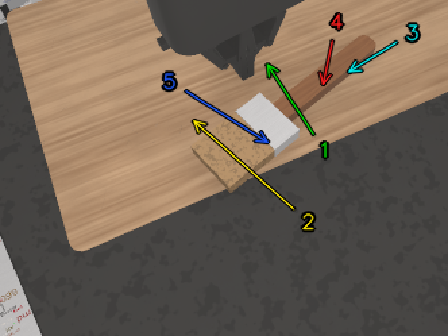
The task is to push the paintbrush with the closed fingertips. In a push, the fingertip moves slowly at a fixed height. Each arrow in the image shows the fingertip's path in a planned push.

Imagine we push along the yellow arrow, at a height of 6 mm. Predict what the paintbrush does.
It slides, and turns clockwise by about 40° (seen from above).
